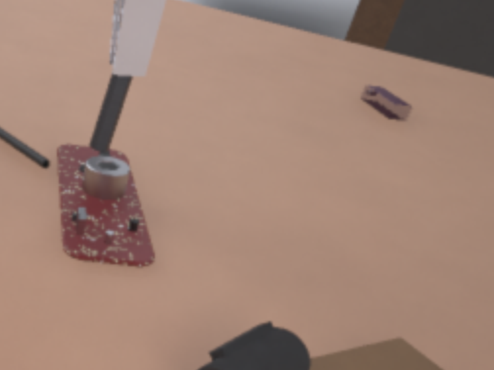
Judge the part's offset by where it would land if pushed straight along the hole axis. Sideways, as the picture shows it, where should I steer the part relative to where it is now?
Further right

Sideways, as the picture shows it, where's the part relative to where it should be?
Too far left

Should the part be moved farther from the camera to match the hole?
No

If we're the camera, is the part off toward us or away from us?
away from us

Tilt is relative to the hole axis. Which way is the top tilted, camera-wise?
Away from the camera.

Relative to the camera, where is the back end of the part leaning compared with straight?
Away from the camera

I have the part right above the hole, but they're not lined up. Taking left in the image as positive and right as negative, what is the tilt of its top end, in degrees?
-6.8°
